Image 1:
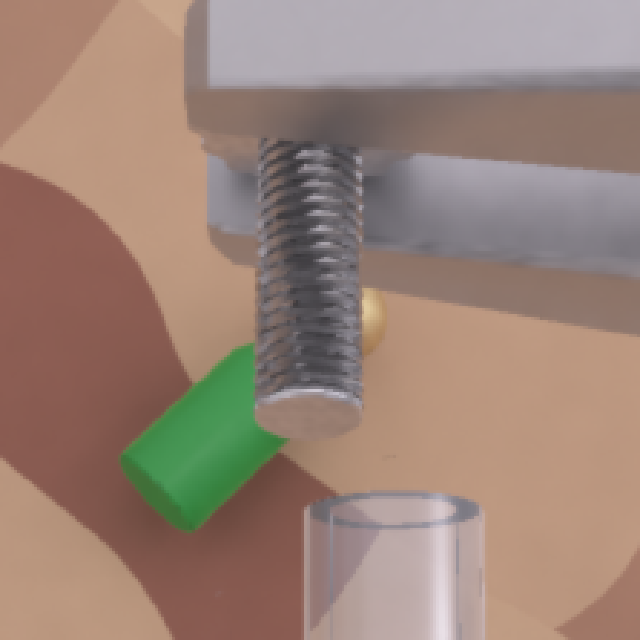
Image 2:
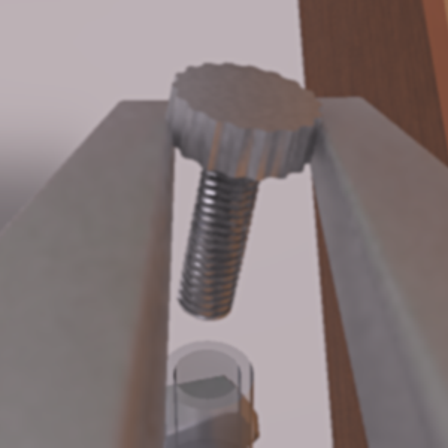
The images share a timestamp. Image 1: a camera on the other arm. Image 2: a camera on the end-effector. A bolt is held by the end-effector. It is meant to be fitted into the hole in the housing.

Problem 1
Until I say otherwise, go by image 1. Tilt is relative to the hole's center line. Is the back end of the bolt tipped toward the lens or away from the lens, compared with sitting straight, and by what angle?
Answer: Away from the lens, 10.5°

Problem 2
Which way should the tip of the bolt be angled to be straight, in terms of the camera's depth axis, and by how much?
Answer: Away from the camera, 10.5°

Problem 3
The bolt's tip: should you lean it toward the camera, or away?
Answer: away

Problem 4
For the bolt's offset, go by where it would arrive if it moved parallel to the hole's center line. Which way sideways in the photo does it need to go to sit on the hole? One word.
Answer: right
